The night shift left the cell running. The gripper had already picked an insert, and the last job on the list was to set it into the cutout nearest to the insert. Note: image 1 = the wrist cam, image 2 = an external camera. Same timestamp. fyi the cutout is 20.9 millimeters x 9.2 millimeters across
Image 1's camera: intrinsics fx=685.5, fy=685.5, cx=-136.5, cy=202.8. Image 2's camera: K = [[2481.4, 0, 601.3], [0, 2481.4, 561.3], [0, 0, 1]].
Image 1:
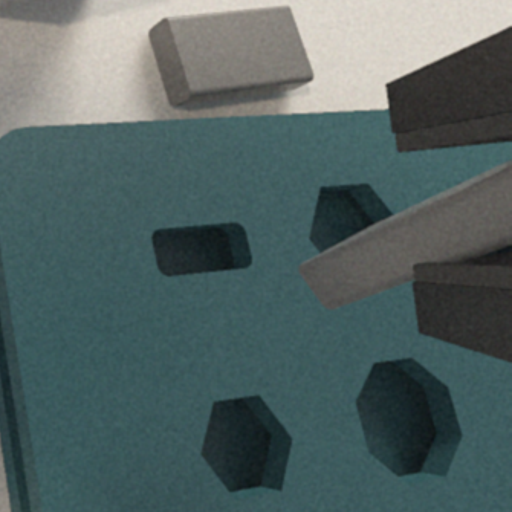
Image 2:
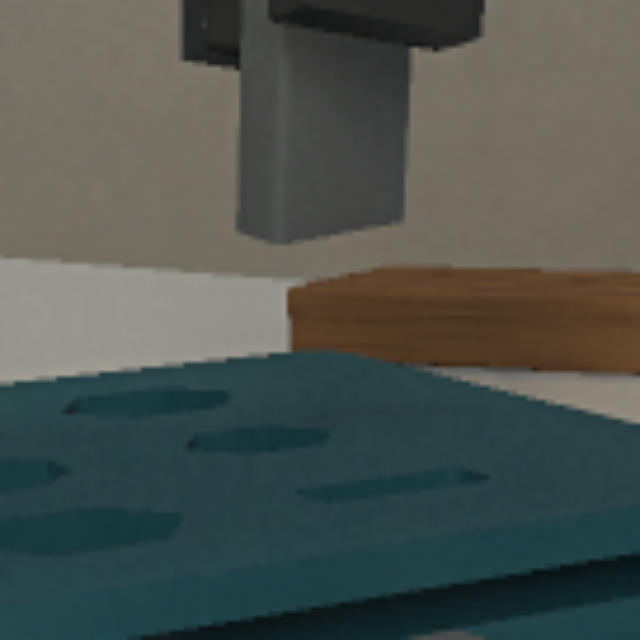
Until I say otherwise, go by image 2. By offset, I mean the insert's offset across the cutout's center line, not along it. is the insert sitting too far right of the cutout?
no
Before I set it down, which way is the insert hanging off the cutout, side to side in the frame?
Left
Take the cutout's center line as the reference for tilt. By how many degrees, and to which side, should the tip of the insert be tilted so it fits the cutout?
5° to the right
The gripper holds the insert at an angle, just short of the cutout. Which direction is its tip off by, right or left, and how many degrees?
Left, 5 degrees
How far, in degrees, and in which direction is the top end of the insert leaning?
5° to the right
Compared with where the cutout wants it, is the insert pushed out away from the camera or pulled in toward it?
Pushed out
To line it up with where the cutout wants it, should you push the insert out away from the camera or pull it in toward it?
Pull in
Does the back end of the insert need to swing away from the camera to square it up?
Yes
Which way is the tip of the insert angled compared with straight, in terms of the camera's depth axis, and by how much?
Away from the camera, 10°
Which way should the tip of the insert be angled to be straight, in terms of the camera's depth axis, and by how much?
Toward the camera, 10°
